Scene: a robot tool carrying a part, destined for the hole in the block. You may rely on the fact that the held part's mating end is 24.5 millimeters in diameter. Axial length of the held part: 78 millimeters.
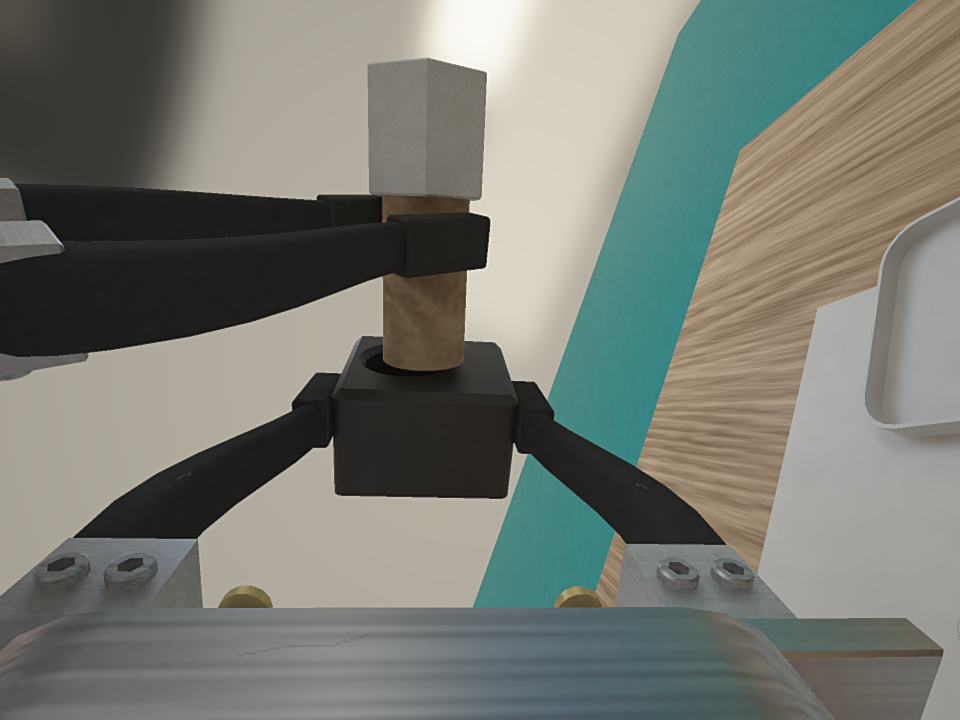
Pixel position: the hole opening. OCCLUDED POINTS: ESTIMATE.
(405, 358)
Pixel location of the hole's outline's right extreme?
(445, 359)
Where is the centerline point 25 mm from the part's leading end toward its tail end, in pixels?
(425, 276)
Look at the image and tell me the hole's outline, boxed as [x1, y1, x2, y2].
[365, 344, 445, 374]
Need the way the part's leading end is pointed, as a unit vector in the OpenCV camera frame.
[-0.05, 0.96, 0.27]
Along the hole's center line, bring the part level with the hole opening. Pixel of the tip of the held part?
(423, 365)
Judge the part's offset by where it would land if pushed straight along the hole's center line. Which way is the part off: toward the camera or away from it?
Toward the camera, 5.3 mm.
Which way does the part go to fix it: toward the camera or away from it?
Away from the camera, 5.3 mm.
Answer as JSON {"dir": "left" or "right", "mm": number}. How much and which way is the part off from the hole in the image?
{"dir": "right", "mm": 5.5}
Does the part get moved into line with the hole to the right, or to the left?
left
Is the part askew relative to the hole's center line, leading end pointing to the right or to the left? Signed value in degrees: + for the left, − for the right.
-1.3
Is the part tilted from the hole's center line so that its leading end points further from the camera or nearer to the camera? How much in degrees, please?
5.6° nearer
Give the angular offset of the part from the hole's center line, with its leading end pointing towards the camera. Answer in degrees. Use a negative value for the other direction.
5.6
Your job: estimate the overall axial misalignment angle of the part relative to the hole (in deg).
5.8
